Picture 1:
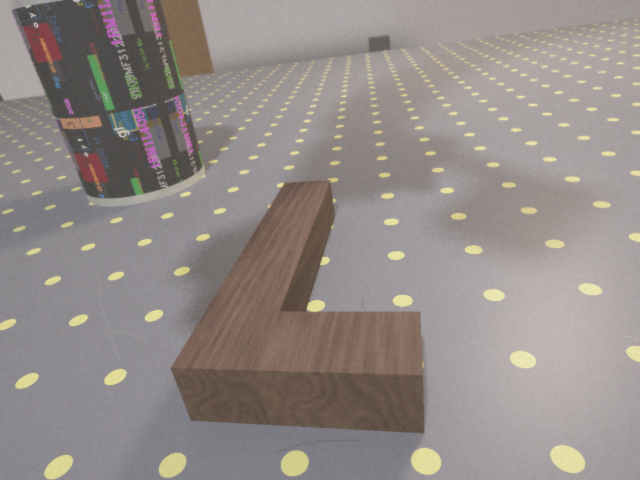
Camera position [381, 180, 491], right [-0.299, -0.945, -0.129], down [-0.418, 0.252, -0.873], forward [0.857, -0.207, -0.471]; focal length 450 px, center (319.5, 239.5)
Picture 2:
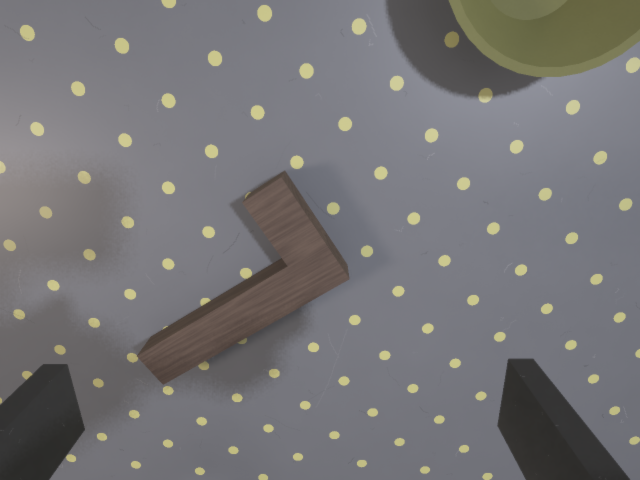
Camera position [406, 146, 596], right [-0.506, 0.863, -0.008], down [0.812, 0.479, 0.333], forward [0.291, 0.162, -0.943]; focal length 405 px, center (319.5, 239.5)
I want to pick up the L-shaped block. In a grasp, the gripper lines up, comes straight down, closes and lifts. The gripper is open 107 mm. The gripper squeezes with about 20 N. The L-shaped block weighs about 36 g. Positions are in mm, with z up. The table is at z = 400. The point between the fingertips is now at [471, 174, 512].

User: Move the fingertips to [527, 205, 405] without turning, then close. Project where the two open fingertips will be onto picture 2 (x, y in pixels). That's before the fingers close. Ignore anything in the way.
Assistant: [207, 354] and [400, 352]

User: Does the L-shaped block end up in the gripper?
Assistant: No

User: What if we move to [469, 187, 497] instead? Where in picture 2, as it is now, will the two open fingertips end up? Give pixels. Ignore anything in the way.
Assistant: [153, 372] and [520, 368]

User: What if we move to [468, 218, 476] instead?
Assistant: [258, 369] and [561, 365]

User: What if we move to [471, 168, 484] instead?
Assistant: [110, 326] and [448, 321]

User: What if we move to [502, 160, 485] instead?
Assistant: [54, 384] and [374, 381]
